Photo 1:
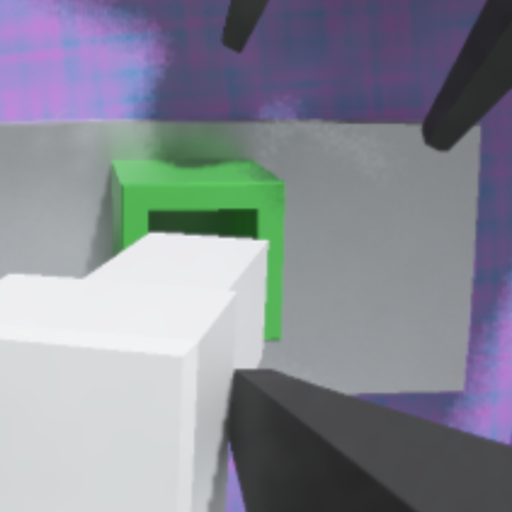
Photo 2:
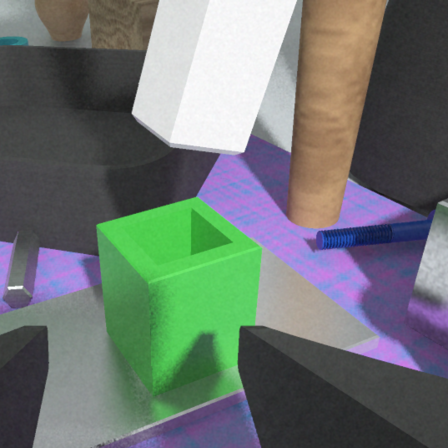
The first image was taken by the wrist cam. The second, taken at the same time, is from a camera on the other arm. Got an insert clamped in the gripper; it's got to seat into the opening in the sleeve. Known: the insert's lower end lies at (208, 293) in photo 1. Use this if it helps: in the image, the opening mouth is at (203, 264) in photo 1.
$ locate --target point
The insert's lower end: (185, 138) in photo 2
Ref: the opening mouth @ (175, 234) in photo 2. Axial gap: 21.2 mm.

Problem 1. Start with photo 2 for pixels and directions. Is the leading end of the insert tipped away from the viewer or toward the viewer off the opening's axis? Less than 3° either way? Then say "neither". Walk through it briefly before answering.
If it were straight, the insert would be seen about 68° from end-on
It's seen about 77° from end-on
Its rear end leans 77 - 68 = 9° away from the viewer, so its leading end points toward the viewer
=> toward

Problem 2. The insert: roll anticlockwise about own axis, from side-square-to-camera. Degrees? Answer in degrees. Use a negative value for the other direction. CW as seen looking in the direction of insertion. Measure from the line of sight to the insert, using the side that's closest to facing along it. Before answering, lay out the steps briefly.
Across its leading end, its midline runs from (153, 133) to (215, 142)
Square to the camera, that would run from (149, 127) to (220, 148)
So it's rolled about 33° anticlockwise
=> 33

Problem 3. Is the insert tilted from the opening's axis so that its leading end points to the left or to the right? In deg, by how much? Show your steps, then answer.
Leading end at (185, 138)
20 mm back along its center line: (217, 27)
If it were straight, that would be at (185, 26)
The difference has a component of 32.7 px to the right
At about 5.72 px/mm, that's 32.7 / 5.72 = 5.7 mm
Its rear end leans asin(5.7 / 20) = 17° that way, so its leading end points to the left
=> 17° left
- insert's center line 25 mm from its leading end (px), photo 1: (168, 338)
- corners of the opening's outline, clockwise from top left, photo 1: (148, 210), (258, 208), (256, 316), (148, 318)
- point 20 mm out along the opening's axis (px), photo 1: (221, 293)
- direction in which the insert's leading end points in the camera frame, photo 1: [0.32, -0.27, 0.91]
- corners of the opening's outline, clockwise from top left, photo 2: (121, 227), (191, 207), (233, 242), (157, 265)
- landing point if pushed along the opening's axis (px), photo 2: (184, 233)
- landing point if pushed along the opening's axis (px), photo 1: (191, 261)
